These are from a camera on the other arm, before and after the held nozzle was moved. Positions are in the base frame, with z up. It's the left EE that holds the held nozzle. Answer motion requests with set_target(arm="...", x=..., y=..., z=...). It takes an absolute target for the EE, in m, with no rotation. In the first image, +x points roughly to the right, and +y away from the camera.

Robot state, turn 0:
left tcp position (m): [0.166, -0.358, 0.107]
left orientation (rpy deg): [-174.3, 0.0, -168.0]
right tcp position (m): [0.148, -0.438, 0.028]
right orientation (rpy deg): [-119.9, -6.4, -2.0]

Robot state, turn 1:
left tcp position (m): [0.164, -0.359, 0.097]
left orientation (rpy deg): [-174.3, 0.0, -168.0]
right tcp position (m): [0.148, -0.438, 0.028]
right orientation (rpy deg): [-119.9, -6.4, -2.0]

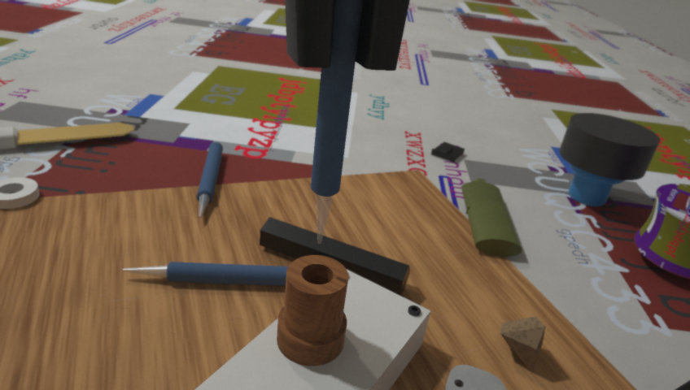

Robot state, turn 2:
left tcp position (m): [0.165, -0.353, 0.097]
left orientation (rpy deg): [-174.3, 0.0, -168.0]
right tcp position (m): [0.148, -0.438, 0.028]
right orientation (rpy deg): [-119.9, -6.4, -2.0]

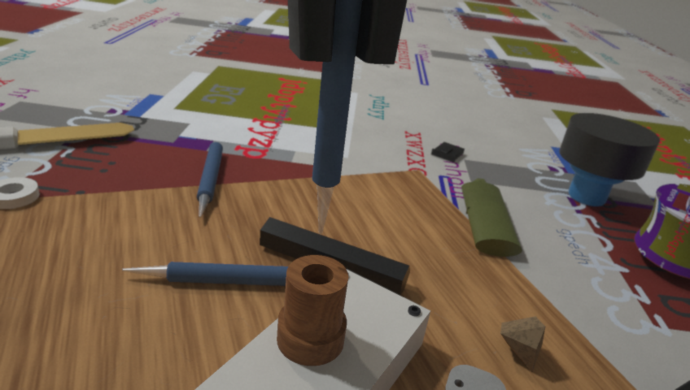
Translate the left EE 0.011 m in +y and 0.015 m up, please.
set_target(arm="left", x=0.165, y=-0.342, z=0.112)

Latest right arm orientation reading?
[-119.9, -6.4, -2.0]
